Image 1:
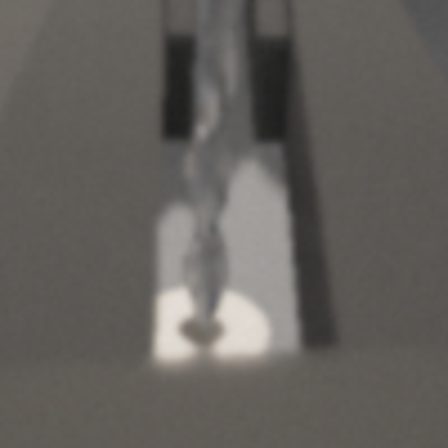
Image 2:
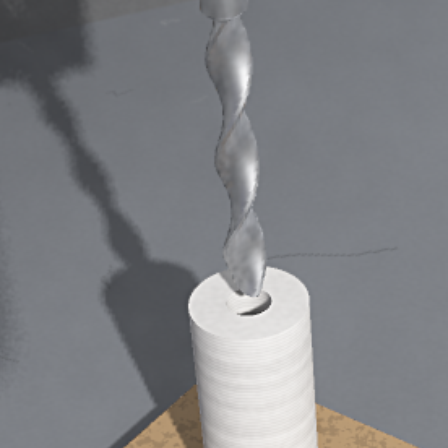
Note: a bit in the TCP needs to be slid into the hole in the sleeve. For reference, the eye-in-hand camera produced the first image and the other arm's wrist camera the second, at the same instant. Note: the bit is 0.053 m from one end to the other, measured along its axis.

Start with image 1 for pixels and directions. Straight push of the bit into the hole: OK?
Yes. It's lined up and straight, so guide it straight in.
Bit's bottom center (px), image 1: (202, 312)
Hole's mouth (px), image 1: (202, 329)
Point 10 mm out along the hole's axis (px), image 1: (205, 236)
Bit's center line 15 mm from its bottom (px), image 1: (208, 168)
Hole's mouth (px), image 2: (248, 301)
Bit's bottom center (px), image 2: (247, 285)
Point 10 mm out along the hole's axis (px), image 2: (241, 215)
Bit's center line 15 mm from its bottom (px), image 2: (236, 152)
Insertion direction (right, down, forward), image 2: [0.05, 0.81, 0.58]
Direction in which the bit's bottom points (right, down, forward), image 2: [0.05, 0.81, 0.58]
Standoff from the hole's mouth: 2 mm
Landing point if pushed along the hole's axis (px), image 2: (248, 301)
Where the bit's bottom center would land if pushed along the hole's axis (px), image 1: (202, 329)
